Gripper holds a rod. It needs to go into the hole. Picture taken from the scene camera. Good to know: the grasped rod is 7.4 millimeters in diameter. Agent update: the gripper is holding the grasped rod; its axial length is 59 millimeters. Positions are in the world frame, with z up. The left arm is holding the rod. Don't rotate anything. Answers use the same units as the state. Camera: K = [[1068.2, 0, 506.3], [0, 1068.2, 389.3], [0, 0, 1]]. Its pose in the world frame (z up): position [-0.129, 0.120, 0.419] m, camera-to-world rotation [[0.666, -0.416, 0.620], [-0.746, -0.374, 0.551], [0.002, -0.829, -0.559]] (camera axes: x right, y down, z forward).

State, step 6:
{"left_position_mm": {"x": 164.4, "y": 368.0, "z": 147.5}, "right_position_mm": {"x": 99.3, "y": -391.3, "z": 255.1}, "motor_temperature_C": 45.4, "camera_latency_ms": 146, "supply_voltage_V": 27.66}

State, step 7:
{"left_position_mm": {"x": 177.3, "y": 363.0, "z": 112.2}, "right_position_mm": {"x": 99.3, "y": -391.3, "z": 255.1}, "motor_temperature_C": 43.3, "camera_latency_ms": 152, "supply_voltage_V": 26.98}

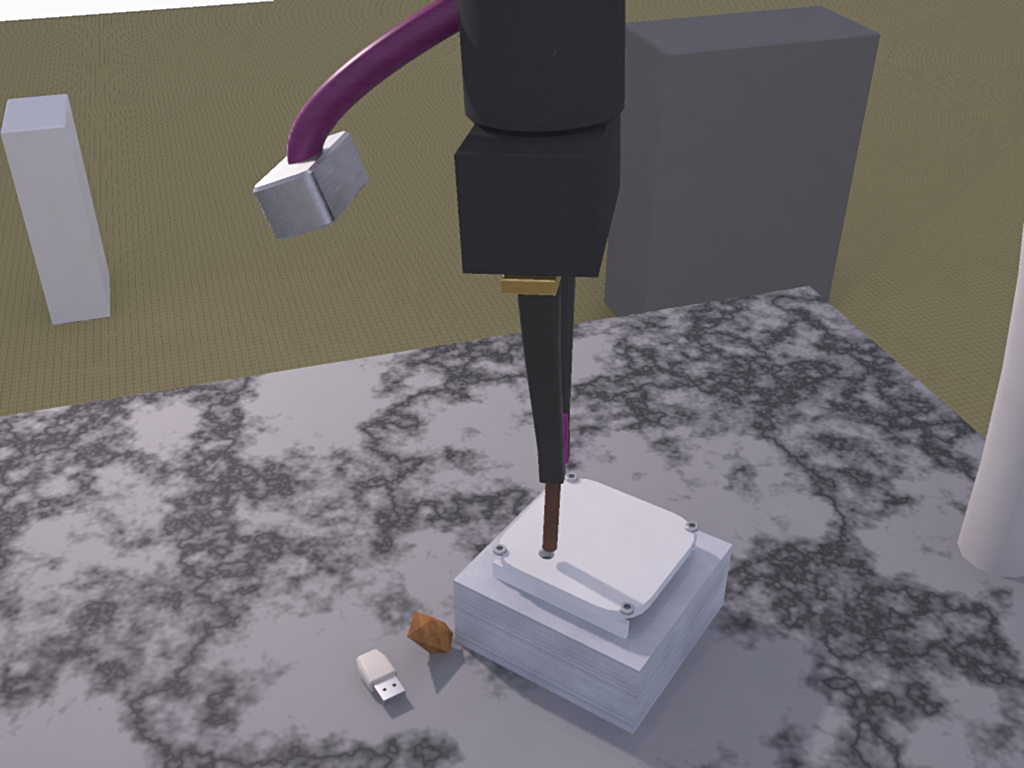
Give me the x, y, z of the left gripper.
{"x": 177.3, "y": 363.0, "z": 112.2}
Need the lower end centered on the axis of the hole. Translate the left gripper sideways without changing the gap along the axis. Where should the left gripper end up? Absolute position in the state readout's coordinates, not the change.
{"x": 179.2, "y": 366.1, "z": 112.2}
